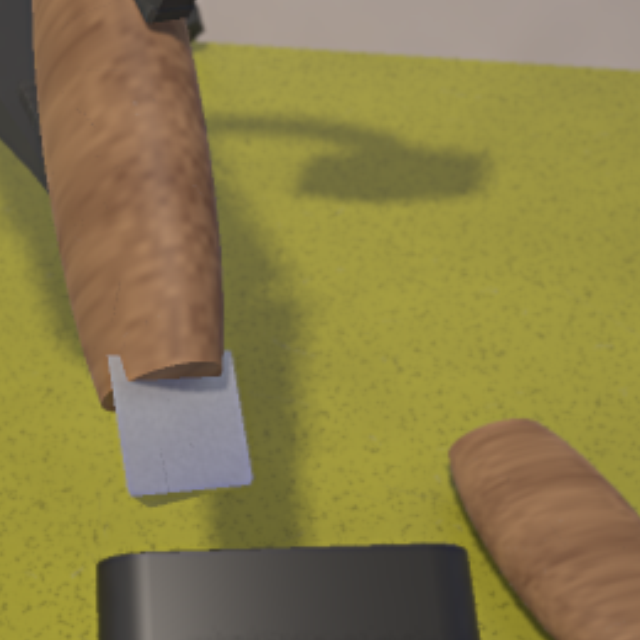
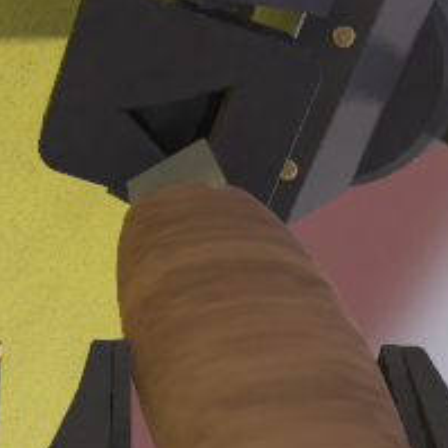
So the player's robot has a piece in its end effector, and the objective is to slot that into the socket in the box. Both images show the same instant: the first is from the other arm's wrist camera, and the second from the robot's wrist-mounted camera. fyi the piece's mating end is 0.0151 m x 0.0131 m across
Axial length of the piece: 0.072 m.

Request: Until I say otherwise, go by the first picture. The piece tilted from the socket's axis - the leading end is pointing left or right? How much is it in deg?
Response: right, 5.8°

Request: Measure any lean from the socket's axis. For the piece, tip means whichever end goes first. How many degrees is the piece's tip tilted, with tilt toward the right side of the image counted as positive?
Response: 5.8°

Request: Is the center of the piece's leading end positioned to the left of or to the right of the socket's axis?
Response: left

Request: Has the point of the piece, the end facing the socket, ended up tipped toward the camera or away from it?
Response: Away from it

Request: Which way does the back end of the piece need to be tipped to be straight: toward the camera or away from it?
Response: The back end needs to be tipped away from the camera.

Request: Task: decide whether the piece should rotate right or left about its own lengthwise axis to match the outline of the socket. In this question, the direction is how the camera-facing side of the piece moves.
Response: left
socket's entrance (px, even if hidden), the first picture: [231, 588]
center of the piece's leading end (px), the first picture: [176, 496]
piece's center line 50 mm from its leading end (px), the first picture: [112, 92]
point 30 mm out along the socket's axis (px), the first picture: [214, 339]
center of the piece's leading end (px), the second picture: [176, 178]
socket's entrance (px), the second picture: [181, 130]
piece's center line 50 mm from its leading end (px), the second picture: [256, 377]
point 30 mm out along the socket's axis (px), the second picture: [200, 188]
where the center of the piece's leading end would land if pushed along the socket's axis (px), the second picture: [171, 158]
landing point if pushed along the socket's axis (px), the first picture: [181, 589]

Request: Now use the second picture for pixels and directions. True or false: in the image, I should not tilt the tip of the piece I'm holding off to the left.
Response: True
